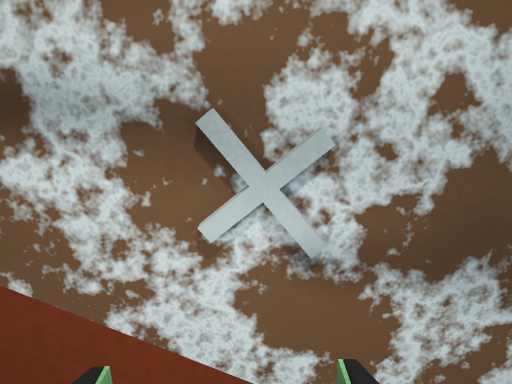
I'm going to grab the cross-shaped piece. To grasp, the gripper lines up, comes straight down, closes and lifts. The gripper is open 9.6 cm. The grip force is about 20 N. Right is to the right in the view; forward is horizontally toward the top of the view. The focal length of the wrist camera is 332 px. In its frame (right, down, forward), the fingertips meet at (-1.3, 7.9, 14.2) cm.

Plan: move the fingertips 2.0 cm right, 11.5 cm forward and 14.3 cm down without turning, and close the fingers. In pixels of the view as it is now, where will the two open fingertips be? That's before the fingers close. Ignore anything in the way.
(199, 102) and (326, 98)

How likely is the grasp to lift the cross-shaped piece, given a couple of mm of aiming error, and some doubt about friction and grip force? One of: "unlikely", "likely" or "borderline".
unlikely

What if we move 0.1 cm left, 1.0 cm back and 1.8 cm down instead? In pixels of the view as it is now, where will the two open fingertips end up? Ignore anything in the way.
(127, 366) and (324, 360)

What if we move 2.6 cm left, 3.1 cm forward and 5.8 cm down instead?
(101, 253) and (269, 248)
